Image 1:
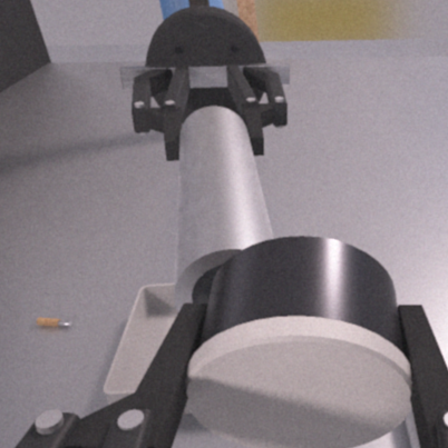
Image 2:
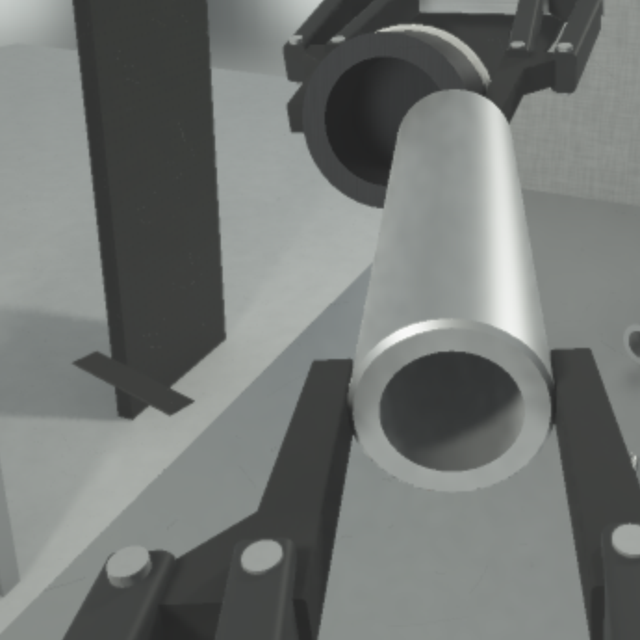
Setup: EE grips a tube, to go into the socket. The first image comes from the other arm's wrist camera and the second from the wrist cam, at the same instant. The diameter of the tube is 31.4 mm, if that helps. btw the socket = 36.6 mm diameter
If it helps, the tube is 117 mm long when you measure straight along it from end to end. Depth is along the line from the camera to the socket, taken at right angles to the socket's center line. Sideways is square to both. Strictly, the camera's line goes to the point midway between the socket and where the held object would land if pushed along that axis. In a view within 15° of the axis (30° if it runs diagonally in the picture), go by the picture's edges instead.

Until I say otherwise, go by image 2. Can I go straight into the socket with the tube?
Not yet. Swing the tube's tail end 16° up in the image and 6° farther from the camera, pivoting on its tip. Move the tube 14.2 mm up in the image and 16.4 mm farther from the camera. Then guide it straight in.
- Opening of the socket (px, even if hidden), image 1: (303, 300)
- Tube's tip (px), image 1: (230, 294)
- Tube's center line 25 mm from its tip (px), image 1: (225, 245)
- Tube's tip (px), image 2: (454, 145)
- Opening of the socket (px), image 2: (386, 122)
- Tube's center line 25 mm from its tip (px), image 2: (454, 180)
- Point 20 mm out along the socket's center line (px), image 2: (363, 131)
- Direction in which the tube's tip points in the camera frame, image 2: [-0.01, -0.39, 0.92]
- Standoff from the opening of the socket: 5.8 mm
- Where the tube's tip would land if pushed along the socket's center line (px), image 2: (459, 142)
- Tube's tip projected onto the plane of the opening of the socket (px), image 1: (227, 310)
